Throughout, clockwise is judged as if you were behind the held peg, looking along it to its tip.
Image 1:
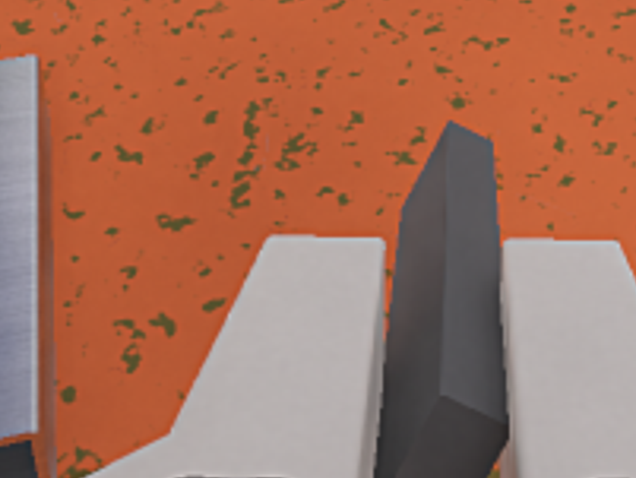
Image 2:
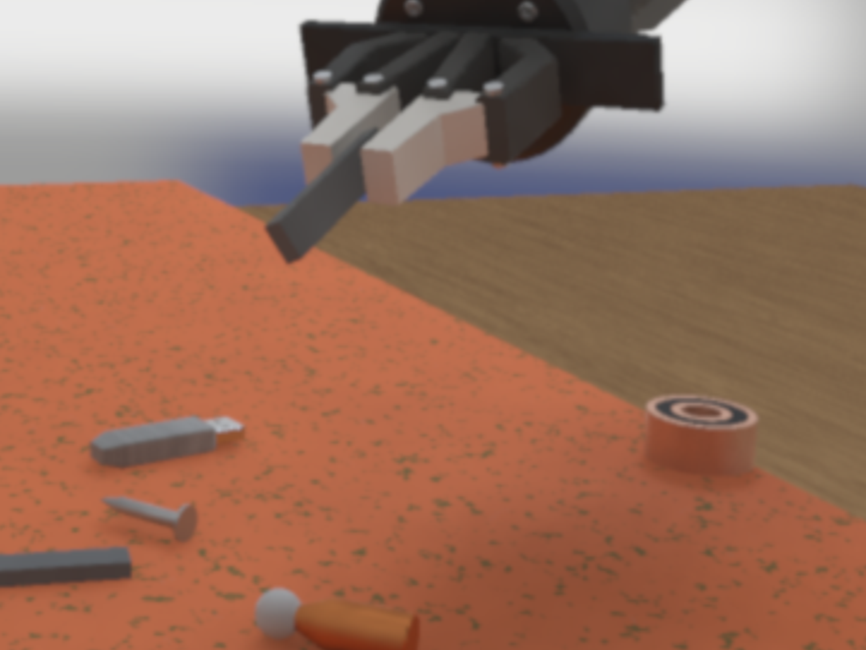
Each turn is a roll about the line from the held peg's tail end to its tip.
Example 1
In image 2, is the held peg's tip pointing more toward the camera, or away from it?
toward
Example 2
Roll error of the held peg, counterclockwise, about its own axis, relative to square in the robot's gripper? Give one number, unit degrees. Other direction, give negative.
-26
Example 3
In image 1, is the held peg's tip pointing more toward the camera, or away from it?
away
